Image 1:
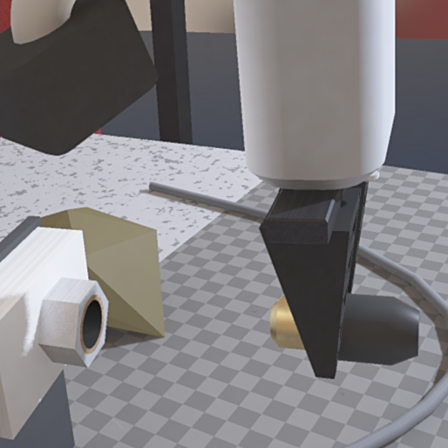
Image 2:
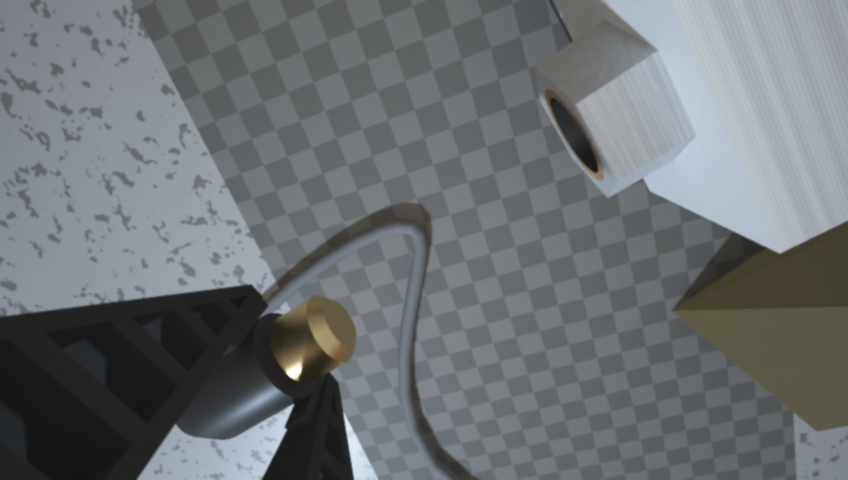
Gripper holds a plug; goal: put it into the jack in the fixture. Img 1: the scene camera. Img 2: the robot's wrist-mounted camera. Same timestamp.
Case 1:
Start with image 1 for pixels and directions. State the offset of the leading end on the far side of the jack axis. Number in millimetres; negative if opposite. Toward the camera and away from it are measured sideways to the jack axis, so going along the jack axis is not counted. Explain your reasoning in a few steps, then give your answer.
Image 1: leading end at (273, 321), jack at (92, 324)
Image 2: leading end at (340, 322), jack at (573, 135)
Let g be the gap along the axis, d the offset away from image 1's camera, and s the offset downward in image 1
s ≈ -7.9 mm
In image 1 it looks 54.2 mm out along the axis: 0.92 g + 0.38 d + 0.01 s = 54.2
In image 2 it looks 7.0 mm across the axis (down is positive): 0.66 d - 0.75 s = 7.0
Solving: g = 58.3 mm, d = 1.6 mm
So: 1.6
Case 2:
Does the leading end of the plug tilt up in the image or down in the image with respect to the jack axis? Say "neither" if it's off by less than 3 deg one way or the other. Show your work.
Leading end at (273, 321)
30 mm back along its center line: (377, 329)
If it were straight, that would be at (377, 333)
The difference has a component of 3.6 px up in the image
At about 3.5 px/mm, that's 3.6 / 3.5 = 1.0 mm
Its rear end leans asin(1.0 / 30) = 2° that way, so its leading end points down in the image
So: neither
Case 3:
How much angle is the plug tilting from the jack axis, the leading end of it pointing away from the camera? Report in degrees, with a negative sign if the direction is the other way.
3
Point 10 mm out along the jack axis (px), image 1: (120, 327)
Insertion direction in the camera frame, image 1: [-0.94, -0.07, 0.33]
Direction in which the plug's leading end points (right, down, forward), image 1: [-0.93, -0.02, 0.37]
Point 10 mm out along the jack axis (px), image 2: (525, 166)
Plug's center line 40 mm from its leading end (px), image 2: (200, 406)
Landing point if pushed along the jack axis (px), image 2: (598, 167)
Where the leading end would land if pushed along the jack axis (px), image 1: (97, 300)
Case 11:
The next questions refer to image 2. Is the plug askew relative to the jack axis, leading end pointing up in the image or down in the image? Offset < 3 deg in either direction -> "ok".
ok
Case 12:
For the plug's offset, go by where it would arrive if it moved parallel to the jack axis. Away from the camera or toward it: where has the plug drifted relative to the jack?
Toward it
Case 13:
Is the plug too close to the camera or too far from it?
Too close
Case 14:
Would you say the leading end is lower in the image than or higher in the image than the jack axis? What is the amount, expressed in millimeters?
Lower, 7.2 mm
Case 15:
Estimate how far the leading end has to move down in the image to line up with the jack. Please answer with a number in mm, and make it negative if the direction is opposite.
-7.2
